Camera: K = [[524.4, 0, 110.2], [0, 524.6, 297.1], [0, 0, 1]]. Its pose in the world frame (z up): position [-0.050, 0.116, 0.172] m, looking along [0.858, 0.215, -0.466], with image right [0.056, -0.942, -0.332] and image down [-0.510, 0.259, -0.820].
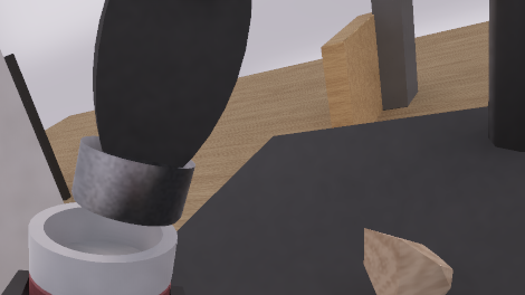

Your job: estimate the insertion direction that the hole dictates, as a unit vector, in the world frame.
[0.00, 0.40, -0.92]
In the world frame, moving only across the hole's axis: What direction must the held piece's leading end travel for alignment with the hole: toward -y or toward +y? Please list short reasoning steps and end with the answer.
Move to the right ≈ -5.3 mm, along [0.02, -0.92, -0.40]
Move further from the camera ≈ 3.9 mm, along [1.00, 0.02, 0.01]
y: -5.3 × -0.92 + 3.9 × 0.02 = 5.0 mm
Answer: +y
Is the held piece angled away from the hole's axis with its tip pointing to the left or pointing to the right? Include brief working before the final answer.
Tip at (125, 206)
30 mm back along its center line: (154, 79)
If it were straight, that would be at (137, 77)
The difference has a component of 17.6 px to the right
At about 4.5 px/mm, that's 17.6 / 4.5 = 3.9 mm
Its tail end leans asin(3.9 / 30) = 7° that way, so its tip points to the left
Answer: left
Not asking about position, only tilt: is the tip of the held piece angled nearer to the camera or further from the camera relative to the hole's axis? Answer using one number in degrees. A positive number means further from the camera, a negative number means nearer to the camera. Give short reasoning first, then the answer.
If it were straight, the held piece would be seen about 69° from end-on
It's seen about 75° from end-on
Its tail end leans 75 - 69 = 6° further from the camera, so its tip points nearer to the camera
Answer: -6
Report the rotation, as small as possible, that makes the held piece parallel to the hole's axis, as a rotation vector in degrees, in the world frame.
[-7, -5, -2]
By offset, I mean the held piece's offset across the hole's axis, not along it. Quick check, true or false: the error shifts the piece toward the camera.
True
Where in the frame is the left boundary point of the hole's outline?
(44, 223)
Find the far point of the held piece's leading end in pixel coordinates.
(125, 193)
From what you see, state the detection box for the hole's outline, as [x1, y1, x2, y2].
[43, 206, 162, 255]
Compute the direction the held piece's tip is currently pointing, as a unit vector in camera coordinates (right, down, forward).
[-0.20, 0.88, 0.42]
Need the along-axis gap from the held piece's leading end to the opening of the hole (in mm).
8.0 mm
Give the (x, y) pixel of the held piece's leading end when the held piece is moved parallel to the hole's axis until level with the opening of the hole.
(123, 236)
